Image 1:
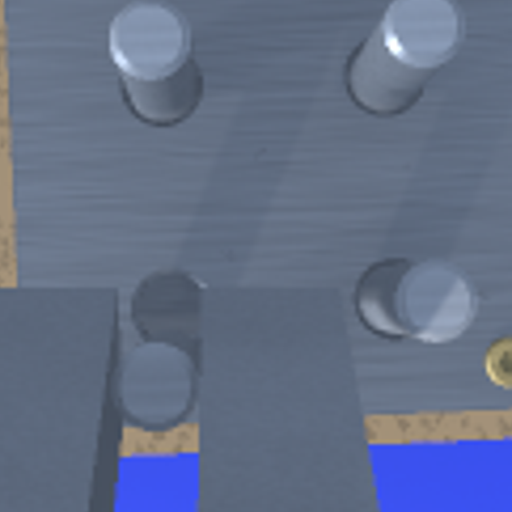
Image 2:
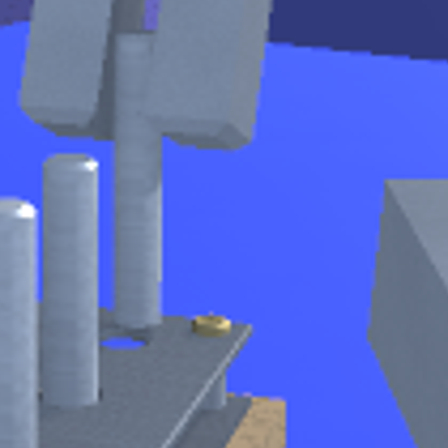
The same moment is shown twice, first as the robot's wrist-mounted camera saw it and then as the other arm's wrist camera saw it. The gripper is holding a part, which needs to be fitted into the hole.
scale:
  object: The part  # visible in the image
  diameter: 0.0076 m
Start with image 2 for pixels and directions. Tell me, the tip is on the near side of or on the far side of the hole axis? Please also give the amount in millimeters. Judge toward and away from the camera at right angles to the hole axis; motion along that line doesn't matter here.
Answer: far side, 5.7 mm

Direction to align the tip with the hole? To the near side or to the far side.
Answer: near side

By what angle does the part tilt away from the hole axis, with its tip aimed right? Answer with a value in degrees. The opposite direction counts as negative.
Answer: 0.0

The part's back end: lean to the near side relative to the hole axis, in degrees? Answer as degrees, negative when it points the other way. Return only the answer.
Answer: 0.0

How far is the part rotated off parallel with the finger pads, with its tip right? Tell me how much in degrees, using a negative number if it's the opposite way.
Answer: 0.0
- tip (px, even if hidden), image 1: (170, 362)
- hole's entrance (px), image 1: (172, 308)
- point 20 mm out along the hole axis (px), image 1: (166, 311)
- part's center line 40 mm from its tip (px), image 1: (158, 383)
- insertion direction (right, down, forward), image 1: [-0.01, 0.00, 1.00]
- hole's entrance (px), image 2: (122, 337)
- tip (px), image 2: (136, 324)
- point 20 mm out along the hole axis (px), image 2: (123, 213)
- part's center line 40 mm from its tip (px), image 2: (138, 76)
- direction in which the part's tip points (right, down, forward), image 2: [0.01, 0.97, 0.25]
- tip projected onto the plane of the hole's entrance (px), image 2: (136, 325)
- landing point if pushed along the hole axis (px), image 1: (170, 362)

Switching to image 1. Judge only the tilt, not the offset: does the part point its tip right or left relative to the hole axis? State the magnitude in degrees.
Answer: 0.0°

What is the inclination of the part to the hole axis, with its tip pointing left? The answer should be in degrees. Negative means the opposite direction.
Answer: 0.0
